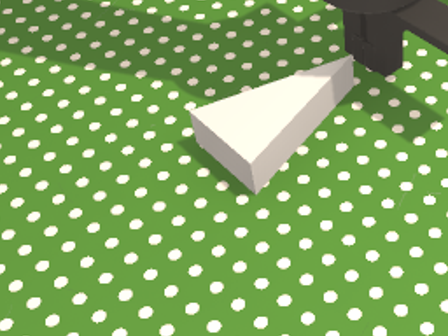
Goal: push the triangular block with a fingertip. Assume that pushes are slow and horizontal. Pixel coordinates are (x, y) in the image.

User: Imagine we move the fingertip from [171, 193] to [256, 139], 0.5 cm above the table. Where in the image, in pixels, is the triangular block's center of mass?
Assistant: [268, 123]

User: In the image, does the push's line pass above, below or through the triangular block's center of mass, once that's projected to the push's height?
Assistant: Through it

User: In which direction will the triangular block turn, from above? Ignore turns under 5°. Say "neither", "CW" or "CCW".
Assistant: neither
